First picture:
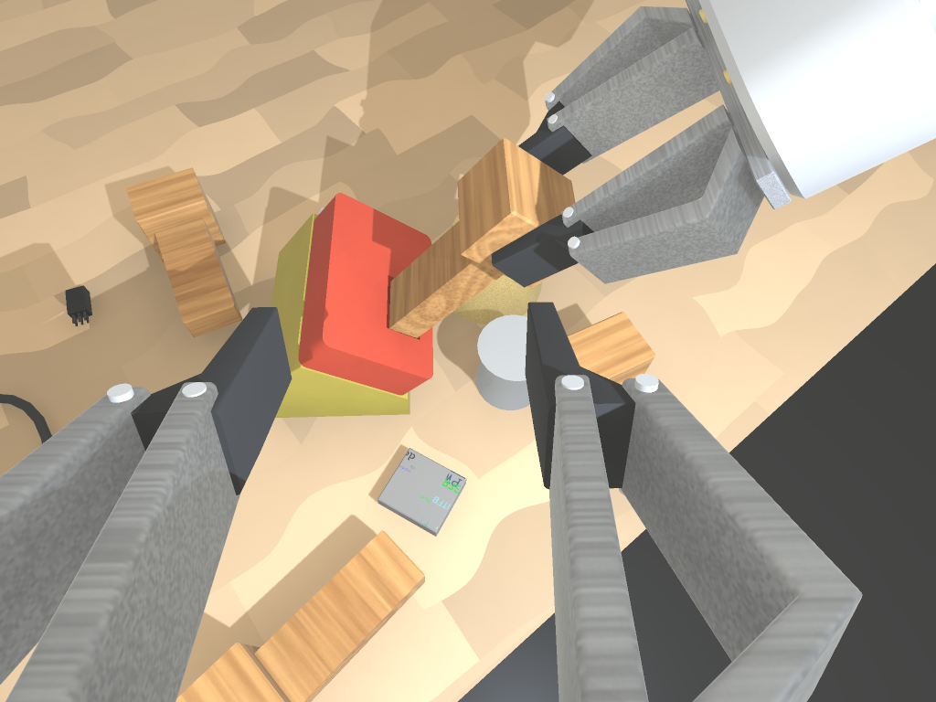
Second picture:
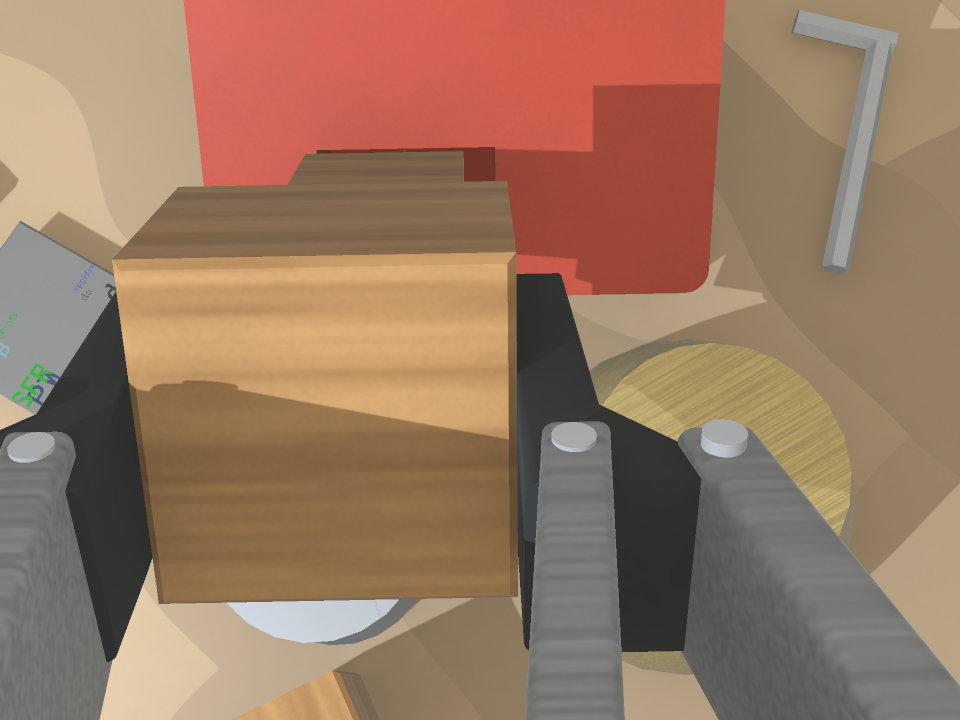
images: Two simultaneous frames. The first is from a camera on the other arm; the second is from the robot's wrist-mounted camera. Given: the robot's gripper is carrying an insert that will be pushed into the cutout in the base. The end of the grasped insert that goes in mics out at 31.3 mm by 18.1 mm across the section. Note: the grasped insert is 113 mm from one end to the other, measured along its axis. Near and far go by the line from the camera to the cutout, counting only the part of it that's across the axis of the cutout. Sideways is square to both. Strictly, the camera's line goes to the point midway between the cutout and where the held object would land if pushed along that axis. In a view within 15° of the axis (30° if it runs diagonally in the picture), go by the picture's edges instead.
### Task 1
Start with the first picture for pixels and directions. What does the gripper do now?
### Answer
Move the insert 4.5 mm away from the camera. Then slide it straight in.
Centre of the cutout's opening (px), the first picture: (403, 307)
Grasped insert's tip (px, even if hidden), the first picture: (402, 310)
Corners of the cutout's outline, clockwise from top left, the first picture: (388, 275), (419, 288), (419, 340), (386, 327)
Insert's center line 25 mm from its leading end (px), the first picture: (428, 289)
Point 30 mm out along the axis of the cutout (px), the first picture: (435, 282)
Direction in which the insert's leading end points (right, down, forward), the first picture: [-0.63, 0.41, 0.66]
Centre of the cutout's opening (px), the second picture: (408, 203)
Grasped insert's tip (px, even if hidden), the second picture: (386, 196)
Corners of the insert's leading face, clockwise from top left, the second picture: (310, 157), (459, 154), (460, 234), (316, 236)
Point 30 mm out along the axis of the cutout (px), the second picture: (400, 248)
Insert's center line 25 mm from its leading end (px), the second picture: (378, 230)
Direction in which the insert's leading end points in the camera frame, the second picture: [-0.01, -0.37, 0.93]
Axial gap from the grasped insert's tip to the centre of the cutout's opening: 2.2 mm
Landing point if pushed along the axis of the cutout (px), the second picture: (387, 193)
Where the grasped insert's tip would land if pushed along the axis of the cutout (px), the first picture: (400, 312)

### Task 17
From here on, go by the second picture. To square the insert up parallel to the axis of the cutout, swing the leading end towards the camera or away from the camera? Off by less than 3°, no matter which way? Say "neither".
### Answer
neither

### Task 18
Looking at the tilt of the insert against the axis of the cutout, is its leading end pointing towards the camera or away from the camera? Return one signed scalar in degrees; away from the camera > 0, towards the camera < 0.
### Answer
1
